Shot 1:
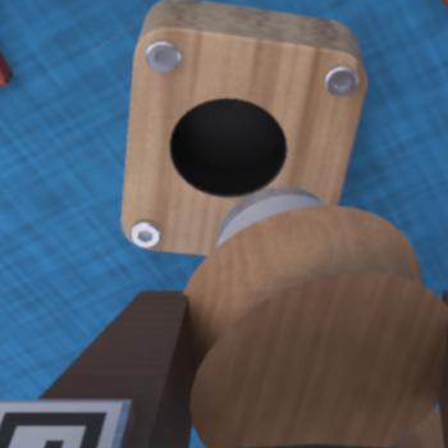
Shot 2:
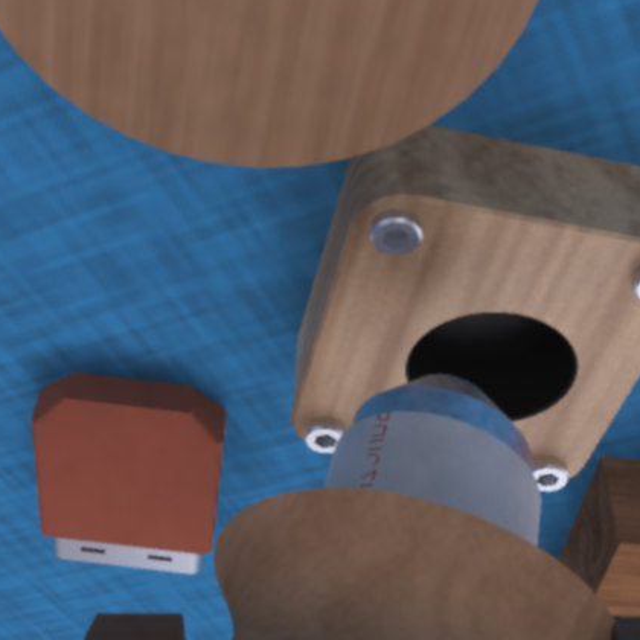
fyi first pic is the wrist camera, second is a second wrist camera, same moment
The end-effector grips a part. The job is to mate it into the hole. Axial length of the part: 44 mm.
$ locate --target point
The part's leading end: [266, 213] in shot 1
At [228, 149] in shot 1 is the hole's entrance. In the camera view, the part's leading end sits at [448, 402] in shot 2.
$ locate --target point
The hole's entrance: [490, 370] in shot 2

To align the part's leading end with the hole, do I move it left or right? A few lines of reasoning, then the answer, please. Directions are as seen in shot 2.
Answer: Tip at [448, 402], hole at [490, 370]
Gap along the axis ≈ 11.6 mm
Pushed straight in, it lands at [442, 330]
Its miss has a component of 43.6 px left
Scale that way ≈ 7.41 px/mm
Offset = 43.6 / 7.41 = 5.9 mm
Answer: right
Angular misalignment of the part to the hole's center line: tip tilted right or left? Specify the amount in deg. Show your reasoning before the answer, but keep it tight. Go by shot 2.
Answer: Tip at [448, 402]
20 mm back along its center line: [421, 551]
If it were straight, that would be at [460, 558]
The difference has a component of 38.7 px left
At about 9.34 px/mm, that's 38.7 / 9.34 = 4.1 mm
Its back end leans asin(4.1 / 20) = 12° that way, so its tip points right
Answer: 12° right
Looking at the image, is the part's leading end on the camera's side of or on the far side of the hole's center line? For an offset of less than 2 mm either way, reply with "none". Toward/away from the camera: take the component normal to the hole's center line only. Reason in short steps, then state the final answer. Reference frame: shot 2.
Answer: Shot 2: tip at [448, 402], hole at [490, 370]
Shot 1: tip at [266, 213], hole at [228, 149]
Let g be the gap along the axis, d the offset away from shot 2's camera, and s the offset to the right in shot 2
s ≈ -5.9 mm
In shot 2 it looks 3.4 mm out along the axis: 0.78 g + 0.63 d + 0.02 s = 3.4
In shot 1 it looks 11.9 mm out along the axis: 0.53 g - 0.81 d + 0.24 s = 11.9
Solving: g = 11.6 mm, d = -8.8 mm
Answer: camera's side
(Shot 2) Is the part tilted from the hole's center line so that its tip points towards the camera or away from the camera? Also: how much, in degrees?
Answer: 2° away
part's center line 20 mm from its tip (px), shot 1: [291, 280]
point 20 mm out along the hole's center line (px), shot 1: [224, 208]
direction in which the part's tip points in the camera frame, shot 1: [-0.27, -0.50, 0.82]
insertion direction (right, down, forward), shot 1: [-0.06, -0.51, 0.86]
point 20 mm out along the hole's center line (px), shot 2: [507, 504]
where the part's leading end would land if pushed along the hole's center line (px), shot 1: [266, 179]
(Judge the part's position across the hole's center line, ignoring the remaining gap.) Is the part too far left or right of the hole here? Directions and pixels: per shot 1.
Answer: right
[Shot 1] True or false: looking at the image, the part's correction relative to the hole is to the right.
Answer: False
